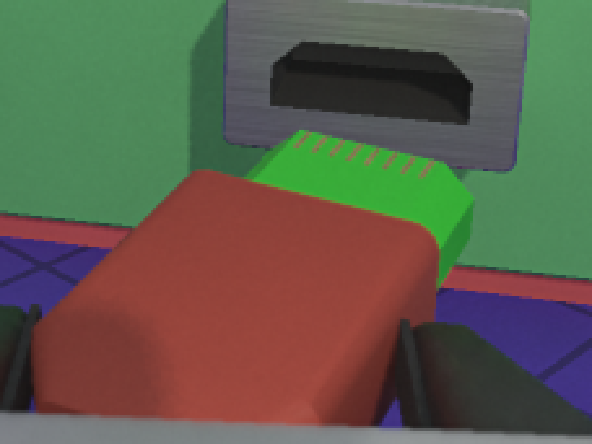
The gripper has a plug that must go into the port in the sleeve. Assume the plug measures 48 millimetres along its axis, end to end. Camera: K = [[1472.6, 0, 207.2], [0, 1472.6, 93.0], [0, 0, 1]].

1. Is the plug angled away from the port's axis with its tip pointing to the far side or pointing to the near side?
near side
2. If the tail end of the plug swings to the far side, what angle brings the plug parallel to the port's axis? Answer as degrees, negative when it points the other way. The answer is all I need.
-8
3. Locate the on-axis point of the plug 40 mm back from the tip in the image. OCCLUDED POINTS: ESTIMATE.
x=183, y=412
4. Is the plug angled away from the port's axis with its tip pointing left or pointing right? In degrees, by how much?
right, 13°
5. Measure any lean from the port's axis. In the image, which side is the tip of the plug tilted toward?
Right
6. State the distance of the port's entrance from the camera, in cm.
15.9 cm
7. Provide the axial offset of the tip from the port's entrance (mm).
14.9 mm
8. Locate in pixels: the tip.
x=369, y=178
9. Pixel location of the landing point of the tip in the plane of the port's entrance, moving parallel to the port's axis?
x=385, y=122
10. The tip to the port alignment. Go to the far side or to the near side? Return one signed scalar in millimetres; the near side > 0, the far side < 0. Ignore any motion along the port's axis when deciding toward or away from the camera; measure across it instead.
4.1
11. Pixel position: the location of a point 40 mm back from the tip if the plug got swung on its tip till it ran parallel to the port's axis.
x=309, y=397
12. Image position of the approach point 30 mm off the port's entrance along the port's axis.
x=332, y=198
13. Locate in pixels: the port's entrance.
x=370, y=81
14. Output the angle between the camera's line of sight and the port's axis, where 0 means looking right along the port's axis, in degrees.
21°
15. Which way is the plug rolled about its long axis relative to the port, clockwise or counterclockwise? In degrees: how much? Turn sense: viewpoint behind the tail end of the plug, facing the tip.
clockwise, 1°
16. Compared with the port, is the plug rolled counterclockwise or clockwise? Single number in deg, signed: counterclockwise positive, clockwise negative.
-1
